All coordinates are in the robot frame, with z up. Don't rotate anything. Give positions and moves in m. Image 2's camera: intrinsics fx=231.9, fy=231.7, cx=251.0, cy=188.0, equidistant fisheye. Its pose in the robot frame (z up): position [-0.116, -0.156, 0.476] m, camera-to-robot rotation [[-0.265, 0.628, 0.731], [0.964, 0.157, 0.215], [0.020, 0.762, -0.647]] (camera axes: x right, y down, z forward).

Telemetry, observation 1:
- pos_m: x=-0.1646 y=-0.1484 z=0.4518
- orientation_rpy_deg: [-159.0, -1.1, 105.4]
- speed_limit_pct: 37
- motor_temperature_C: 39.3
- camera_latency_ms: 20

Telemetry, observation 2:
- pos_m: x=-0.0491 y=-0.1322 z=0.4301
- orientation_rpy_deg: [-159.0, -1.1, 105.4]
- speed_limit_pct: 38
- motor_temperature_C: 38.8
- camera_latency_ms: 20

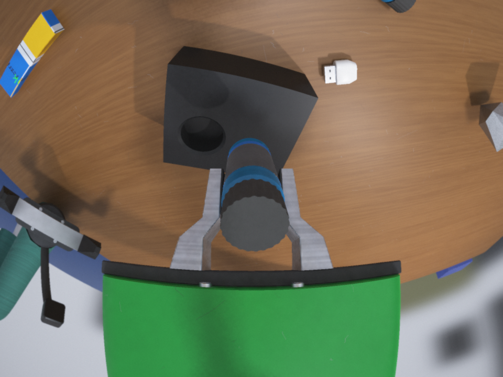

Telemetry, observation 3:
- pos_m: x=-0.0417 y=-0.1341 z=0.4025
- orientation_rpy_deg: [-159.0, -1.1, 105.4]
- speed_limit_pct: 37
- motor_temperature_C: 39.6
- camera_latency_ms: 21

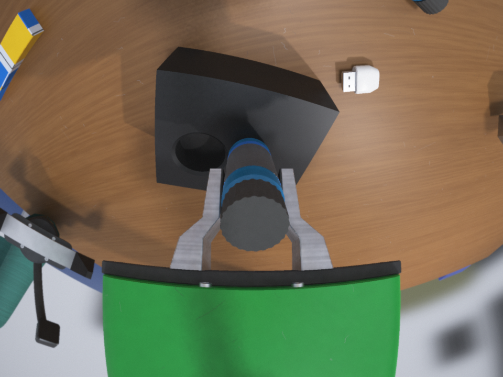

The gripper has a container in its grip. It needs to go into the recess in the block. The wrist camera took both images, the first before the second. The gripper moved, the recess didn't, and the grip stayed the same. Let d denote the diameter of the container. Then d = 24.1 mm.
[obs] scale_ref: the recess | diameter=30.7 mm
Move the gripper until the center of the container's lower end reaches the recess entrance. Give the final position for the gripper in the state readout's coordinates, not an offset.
x=-0.0325 y=-0.1621 z=0.3987
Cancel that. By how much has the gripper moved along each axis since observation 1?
x=0.1229 y=0.0143 z=-0.0493
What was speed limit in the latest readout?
37%
